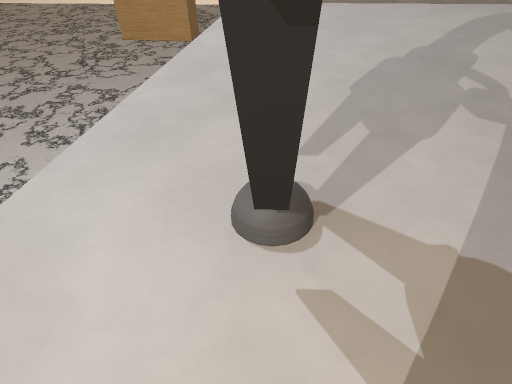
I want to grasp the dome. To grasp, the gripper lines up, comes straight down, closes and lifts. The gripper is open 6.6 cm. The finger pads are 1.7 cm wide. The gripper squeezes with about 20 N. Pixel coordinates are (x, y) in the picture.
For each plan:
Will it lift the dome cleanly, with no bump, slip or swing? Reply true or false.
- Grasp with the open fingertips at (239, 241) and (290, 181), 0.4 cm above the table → true
